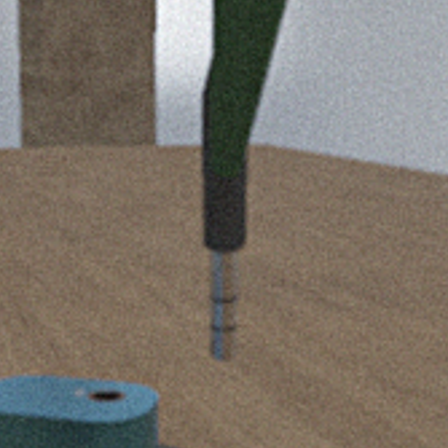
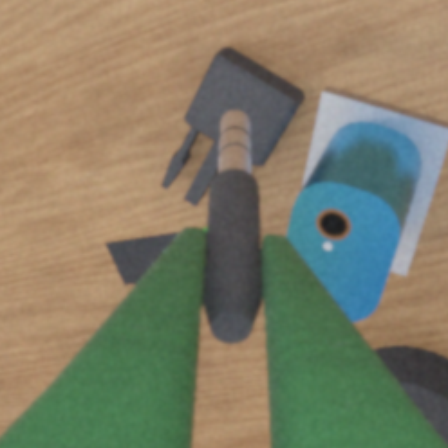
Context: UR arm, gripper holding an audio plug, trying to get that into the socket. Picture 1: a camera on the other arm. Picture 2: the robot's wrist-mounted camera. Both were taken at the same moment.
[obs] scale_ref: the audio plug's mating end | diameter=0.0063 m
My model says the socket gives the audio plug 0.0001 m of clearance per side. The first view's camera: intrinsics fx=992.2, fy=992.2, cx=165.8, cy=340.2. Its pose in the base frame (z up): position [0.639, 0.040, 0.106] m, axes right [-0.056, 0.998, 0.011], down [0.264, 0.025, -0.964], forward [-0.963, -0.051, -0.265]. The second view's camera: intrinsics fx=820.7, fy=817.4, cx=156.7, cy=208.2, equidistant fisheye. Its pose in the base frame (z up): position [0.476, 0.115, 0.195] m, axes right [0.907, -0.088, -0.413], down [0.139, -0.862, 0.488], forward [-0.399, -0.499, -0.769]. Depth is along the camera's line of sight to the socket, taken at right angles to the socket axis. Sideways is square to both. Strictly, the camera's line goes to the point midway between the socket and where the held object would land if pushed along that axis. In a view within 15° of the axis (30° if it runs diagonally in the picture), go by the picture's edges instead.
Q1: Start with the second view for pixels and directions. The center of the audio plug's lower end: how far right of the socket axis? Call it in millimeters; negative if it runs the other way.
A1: -30.9

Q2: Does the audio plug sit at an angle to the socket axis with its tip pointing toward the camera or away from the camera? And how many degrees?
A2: Away, 9°

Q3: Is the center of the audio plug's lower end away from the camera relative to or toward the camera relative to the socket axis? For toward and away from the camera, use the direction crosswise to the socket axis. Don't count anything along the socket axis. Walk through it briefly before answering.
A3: The second view: tip at (235, 121), socket at (333, 224)
The first view: tip at (223, 356), socket at (106, 396)
Let g be the gap along the axis, d the offset away from the second view's camera, and s the offset to the right in the second view
s ≈ -30.9 mm
In the second view it looks -11.2 mm out along the axis: 0.56 g + 0.82 d + 0.12 s = -11.2
In the first view it looks 9.0 mm out along the axis: 0.95 g + 0.18 d - 0.26 s = 9.0
Solving: g = 3.2 mm, d = -11.3 mm
Answer: Toward
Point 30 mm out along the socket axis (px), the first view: (106, 257)
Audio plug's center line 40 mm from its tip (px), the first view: (224, 200)
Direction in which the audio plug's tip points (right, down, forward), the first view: [0.03, 0.82, 0.57]
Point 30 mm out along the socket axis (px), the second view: (296, 300)
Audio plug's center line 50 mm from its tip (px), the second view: (233, 250)
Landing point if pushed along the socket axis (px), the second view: (240, 115)
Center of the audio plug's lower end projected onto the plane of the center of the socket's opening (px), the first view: (223, 369)

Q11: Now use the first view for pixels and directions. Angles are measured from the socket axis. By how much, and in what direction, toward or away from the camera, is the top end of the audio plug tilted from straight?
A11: 19° toward the camera

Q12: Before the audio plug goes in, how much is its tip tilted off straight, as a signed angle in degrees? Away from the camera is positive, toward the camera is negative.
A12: +19°

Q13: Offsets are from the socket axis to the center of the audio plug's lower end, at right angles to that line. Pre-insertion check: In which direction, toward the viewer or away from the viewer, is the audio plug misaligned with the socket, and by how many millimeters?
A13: Away from the viewer, 20.4 mm
